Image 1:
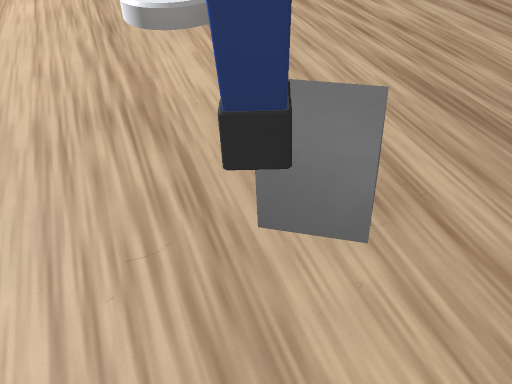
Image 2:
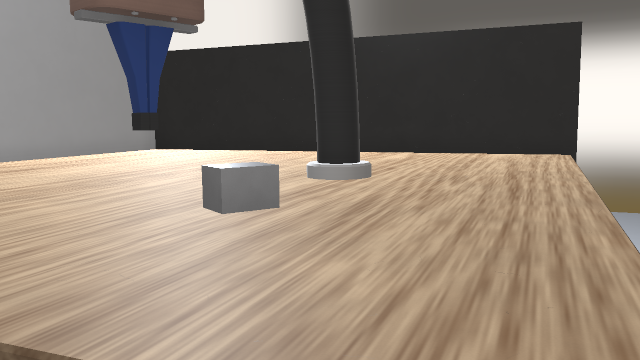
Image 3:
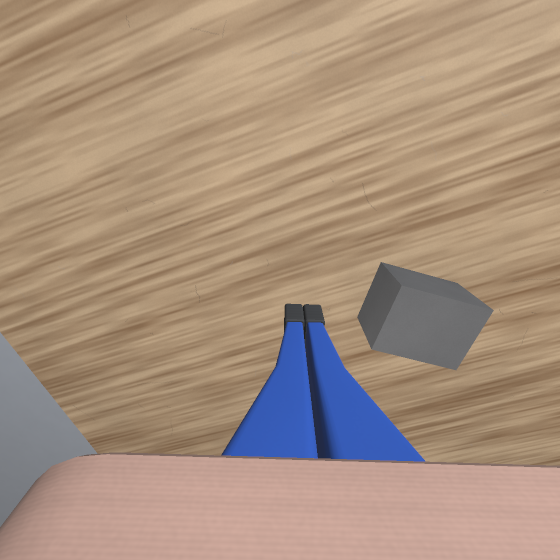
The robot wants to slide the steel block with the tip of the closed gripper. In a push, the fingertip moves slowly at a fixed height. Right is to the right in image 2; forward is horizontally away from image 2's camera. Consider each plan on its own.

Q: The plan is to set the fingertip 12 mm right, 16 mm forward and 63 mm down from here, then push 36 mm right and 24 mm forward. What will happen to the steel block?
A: It slides, and turns clockwise by about 10° (seen from above).

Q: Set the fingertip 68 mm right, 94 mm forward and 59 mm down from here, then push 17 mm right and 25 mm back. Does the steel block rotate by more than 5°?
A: Yes

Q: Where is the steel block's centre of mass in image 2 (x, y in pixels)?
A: [240, 186]

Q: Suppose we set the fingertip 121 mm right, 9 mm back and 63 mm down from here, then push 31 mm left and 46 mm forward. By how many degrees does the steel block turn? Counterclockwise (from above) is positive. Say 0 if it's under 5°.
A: 18

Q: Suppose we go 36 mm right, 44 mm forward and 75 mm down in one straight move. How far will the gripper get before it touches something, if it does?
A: About 75 mm

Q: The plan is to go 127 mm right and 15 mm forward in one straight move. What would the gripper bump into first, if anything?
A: Nothing

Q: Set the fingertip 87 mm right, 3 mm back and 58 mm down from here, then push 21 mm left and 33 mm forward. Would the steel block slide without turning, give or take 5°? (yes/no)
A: no

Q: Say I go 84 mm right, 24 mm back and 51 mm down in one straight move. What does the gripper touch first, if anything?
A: Nothing

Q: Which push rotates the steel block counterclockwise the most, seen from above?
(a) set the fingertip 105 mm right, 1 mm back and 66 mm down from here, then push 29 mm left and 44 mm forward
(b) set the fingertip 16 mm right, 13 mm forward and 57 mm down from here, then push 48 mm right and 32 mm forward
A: (a)

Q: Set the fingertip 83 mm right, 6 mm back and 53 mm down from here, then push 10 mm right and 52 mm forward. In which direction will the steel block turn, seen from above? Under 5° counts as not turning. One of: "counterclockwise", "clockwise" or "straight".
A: counterclockwise

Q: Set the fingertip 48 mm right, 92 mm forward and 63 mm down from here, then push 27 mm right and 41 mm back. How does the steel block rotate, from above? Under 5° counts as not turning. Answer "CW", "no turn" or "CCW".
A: CW
